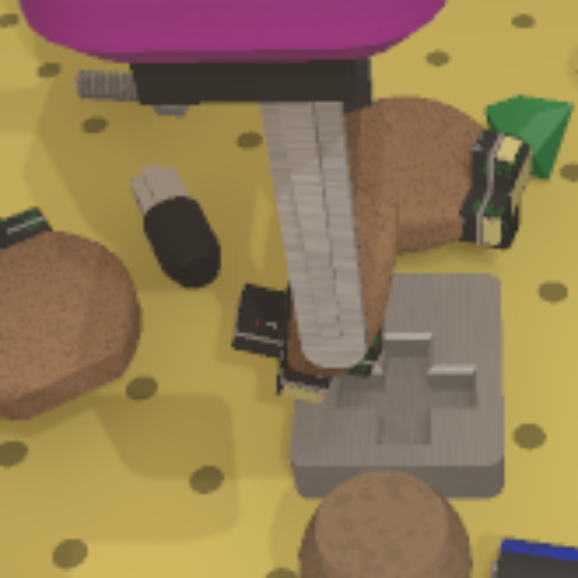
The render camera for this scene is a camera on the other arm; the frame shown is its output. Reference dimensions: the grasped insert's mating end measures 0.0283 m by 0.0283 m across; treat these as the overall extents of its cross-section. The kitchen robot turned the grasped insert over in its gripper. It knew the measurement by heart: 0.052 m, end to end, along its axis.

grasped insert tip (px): [301, 347]
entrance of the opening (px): [404, 387]
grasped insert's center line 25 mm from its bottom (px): [335, 262]
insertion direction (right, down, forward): [0.01, 0.64, 0.77]
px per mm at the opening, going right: 4.8
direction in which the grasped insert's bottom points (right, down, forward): [-0.35, 0.61, 0.71]
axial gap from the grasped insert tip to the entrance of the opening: 14 mm
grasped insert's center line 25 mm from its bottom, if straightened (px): [286, 258]
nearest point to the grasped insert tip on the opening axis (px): [401, 344]
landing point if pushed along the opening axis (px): [309, 390]
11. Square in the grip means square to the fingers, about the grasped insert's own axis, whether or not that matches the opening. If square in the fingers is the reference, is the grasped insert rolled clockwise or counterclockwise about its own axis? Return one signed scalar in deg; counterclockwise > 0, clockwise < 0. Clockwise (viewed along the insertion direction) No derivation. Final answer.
0
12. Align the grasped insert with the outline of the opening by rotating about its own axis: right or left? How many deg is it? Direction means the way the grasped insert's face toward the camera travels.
2° left
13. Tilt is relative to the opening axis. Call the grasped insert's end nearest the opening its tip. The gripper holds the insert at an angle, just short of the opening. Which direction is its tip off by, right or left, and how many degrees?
Left, 21 degrees
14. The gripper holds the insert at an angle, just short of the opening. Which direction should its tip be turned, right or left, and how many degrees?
Right, 21 degrees
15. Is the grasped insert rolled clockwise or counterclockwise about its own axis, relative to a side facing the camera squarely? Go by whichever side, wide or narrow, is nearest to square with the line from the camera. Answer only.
counterclockwise
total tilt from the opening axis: 21°
